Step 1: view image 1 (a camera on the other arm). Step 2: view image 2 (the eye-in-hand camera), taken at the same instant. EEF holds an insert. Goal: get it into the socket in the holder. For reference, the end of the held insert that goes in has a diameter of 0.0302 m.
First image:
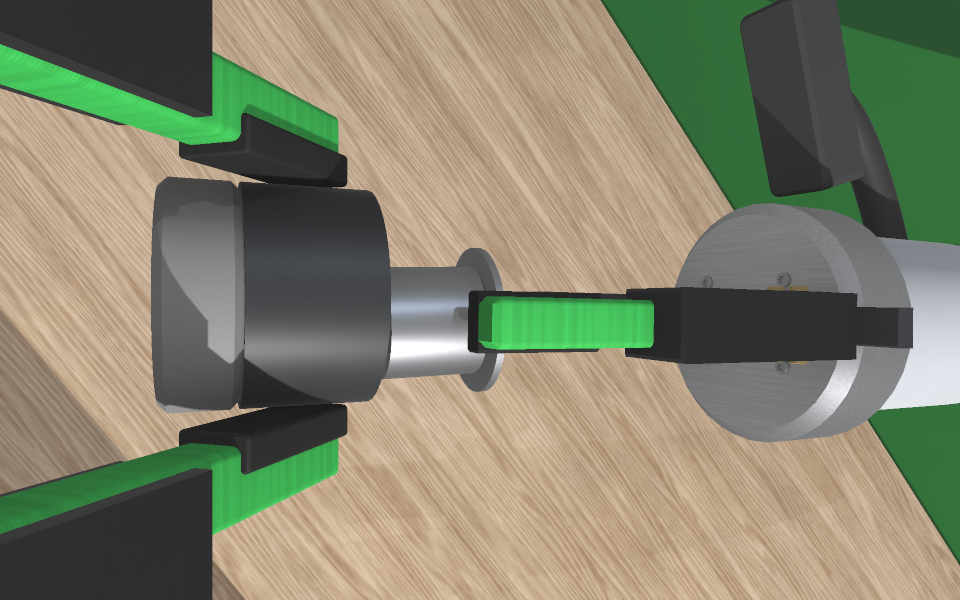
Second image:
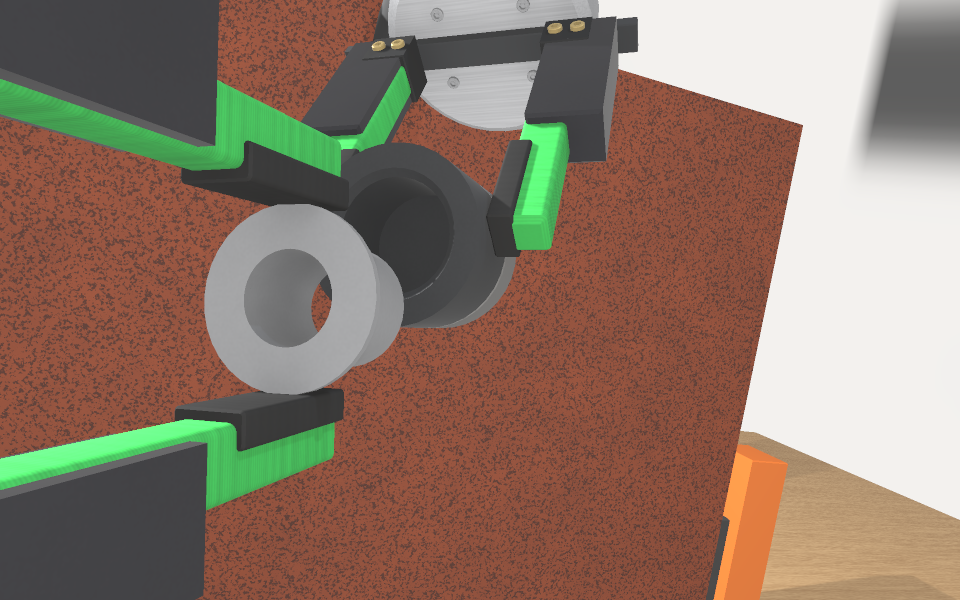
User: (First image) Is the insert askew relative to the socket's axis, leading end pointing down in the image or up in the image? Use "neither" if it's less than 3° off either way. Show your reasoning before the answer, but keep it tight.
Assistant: Leading end at [378, 323]
20 mm back along its center line: [449, 320]
If it were straight, that would be at [448, 322]
The difference has a component of 1.7 px up in the image
At about 3.56 px/mm, that's 1.7 / 3.56 = 0.5 mm
Its back end leans asin(0.5 / 20) = 1° that way, so its leading end points down in the image
Answer: neither
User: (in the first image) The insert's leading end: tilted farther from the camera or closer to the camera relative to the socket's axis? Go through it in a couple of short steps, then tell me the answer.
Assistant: Leading end at [378, 323]
20 mm back along its center line: [449, 320]
If it were straight, that would be at [448, 322]
The difference has a component of 0.9 px closer to the camera
At about 1.24 px/mm, that's 0.9 / 1.24 = 0.7 mm
Its back end leans asin(0.7 / 20) = 2° that way, so its leading end points farther from the camera
Answer: farther
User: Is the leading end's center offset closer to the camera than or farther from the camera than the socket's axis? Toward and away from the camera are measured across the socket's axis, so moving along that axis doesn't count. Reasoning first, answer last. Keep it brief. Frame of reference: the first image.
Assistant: The first image: leading end at [378, 323], socket at [363, 296]
The second image: leading end at [348, 307], socket at [390, 234]
Let g be the gap along the axis, d the offset away from the first image's camera, and s the offset downward in the first image
s ≈ 6.9 mm
In the first image it looks 4.0 mm out along the axis: 0.97 g - 0.22 d + 0.01 s = 4.0
In the second image it looks 21.1 mm across the axis (down is positive): 0.95 d + 0.3 s = 21.1
Solving: g = 8.6 mm, d = 20.0 mm
Answer: farther
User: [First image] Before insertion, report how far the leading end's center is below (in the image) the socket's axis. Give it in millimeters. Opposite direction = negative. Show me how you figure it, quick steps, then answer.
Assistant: Leading end at [378, 323], socket at [363, 296]
Gap along the axis ≈ 8.7 mm
Pushed straight in, it lands at [346, 323]
Its miss has a component of 27.4 px down in the image
Scale that way ≈ 4.0 px/mm
Offset = 27.4 / 4.0 = 6.8 mm
Answer: 6.8
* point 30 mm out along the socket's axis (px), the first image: [480, 296]
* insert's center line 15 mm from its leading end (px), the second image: [319, 302]
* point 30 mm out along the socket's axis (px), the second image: [334, 214]
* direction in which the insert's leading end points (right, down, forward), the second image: [0.25, 0.08, 0.96]
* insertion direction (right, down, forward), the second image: [0.28, 0.04, 0.96]
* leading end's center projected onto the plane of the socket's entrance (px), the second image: [363, 308]
